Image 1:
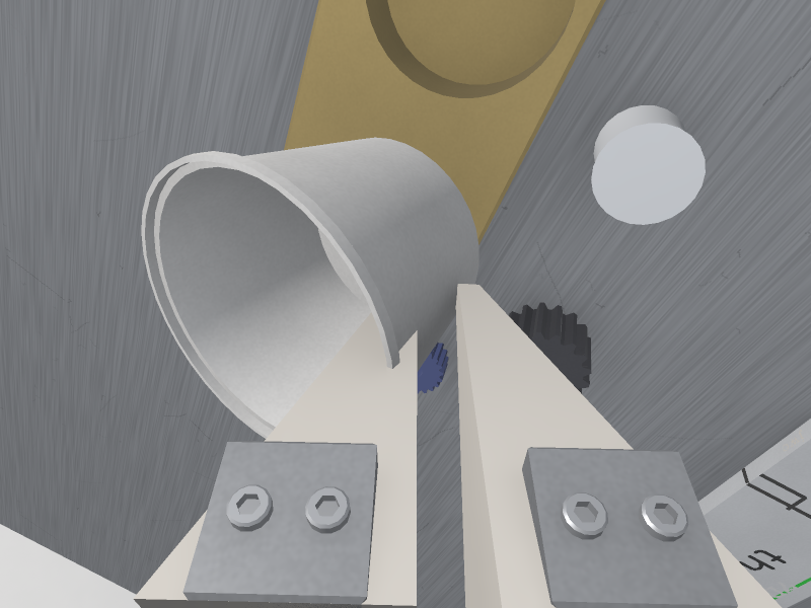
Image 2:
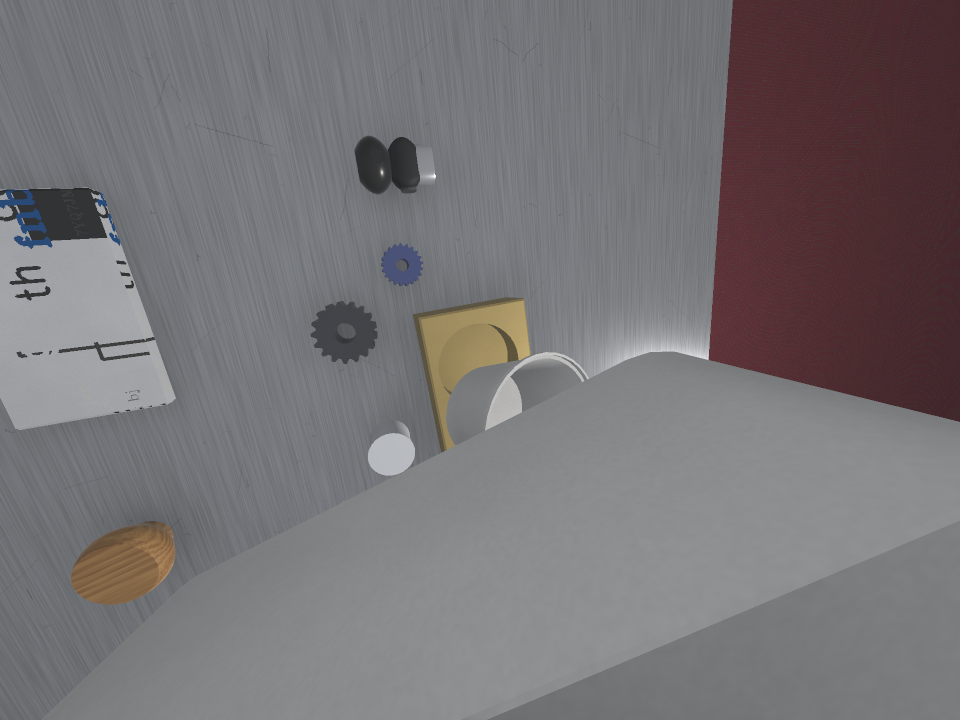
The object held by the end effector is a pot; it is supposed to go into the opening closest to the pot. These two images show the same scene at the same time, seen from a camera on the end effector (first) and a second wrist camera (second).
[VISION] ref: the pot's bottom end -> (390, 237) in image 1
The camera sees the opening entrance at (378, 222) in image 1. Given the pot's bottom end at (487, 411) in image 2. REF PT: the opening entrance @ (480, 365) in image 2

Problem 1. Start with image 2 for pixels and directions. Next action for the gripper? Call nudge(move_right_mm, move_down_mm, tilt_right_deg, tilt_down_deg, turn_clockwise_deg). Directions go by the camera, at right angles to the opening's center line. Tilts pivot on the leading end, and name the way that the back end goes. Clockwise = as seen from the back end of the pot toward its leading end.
nudge(6.2, -16.5, -16, 9, 0)
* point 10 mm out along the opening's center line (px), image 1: (367, 236)
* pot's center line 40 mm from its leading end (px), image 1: (264, 317)
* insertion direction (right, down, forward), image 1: [0.27, -0.52, 0.81]
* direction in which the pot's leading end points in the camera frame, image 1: [0.55, -0.44, 0.71]
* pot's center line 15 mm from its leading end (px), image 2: (505, 417)
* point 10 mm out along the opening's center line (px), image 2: (485, 369)
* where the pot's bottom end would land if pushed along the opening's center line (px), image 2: (470, 393)
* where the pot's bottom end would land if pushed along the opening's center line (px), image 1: (423, 190)
